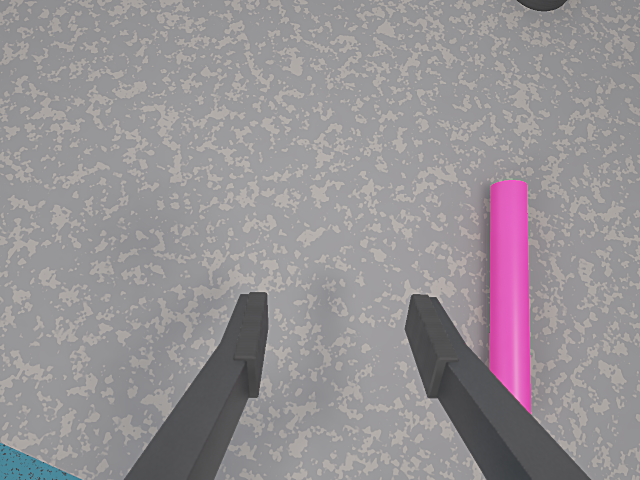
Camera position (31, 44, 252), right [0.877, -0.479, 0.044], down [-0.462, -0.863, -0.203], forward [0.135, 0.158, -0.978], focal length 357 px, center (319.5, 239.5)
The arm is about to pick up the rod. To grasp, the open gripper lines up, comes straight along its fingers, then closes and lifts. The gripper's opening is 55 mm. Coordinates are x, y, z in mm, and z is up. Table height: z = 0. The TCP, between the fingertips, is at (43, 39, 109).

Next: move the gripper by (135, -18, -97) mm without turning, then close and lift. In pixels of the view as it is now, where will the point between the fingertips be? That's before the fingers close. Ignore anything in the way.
(504, 241)

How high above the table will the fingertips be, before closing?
12 mm

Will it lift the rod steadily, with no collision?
Yes
